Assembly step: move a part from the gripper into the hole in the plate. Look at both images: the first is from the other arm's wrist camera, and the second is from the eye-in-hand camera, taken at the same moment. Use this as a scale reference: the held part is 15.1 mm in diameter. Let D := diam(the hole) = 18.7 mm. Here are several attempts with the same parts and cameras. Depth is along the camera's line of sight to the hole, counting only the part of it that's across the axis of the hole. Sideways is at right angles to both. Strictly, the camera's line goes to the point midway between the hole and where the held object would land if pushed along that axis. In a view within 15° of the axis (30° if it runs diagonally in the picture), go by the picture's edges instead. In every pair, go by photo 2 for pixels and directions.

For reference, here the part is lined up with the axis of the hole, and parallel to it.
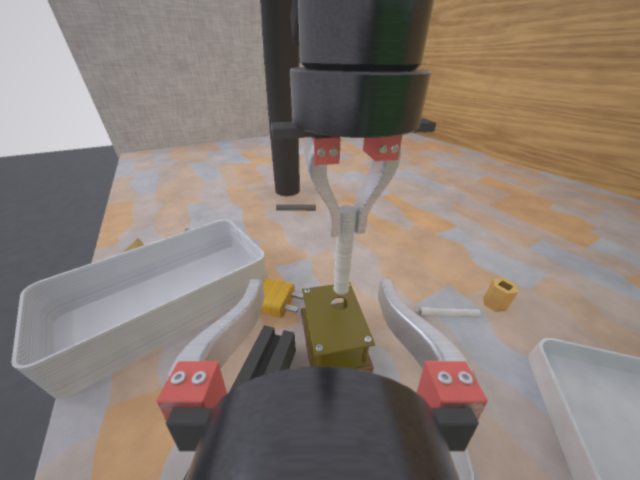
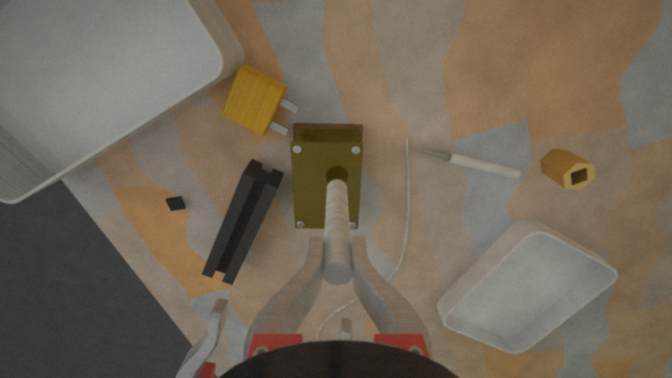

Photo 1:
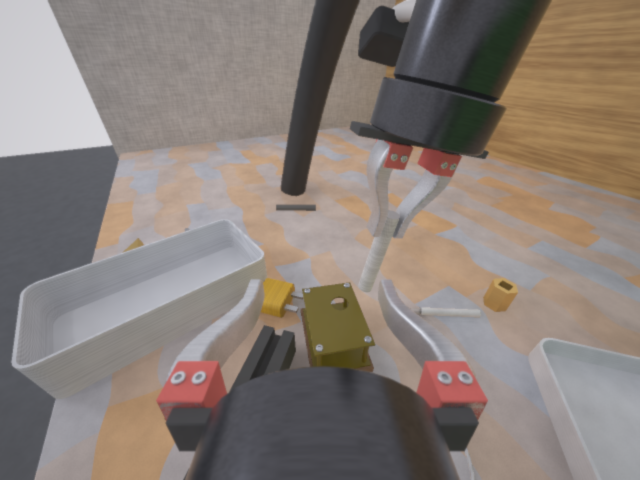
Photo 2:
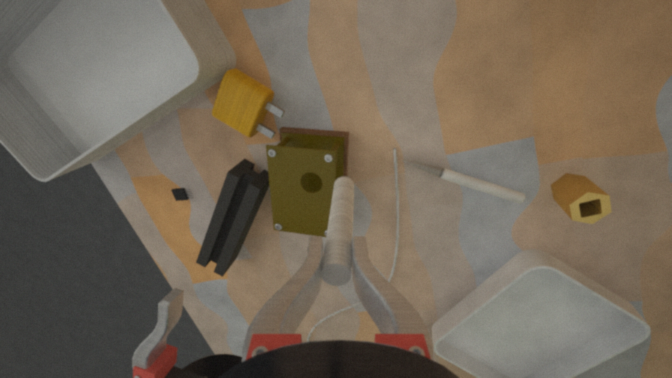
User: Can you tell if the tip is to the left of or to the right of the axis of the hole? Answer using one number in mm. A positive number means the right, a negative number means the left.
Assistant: +23.8

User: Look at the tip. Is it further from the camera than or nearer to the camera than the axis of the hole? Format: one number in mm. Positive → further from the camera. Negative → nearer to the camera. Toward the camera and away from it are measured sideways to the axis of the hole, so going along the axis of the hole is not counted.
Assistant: -18.3
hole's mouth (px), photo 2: (311, 182)
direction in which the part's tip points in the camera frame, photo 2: [0.07, -0.49, 0.87]

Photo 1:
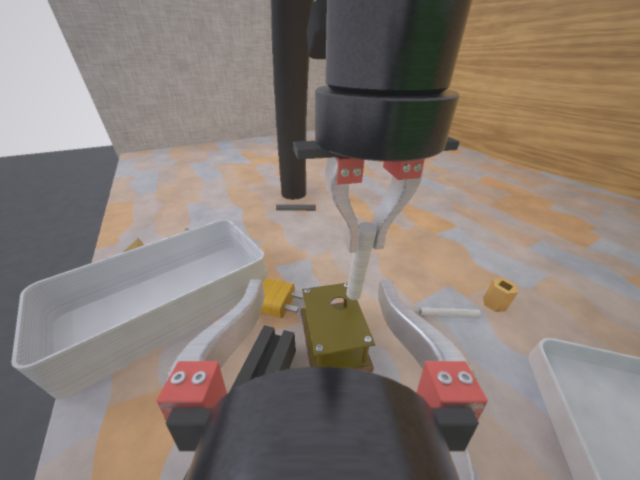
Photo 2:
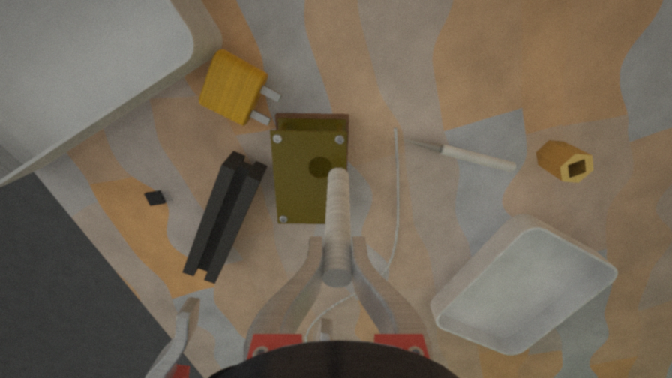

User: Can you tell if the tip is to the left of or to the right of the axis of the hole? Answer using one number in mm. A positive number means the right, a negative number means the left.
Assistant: +14.0

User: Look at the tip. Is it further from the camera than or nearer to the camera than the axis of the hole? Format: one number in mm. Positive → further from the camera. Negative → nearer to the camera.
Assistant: +0.6
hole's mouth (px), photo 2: (320, 167)
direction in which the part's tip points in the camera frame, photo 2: [0.01, -0.59, 0.81]
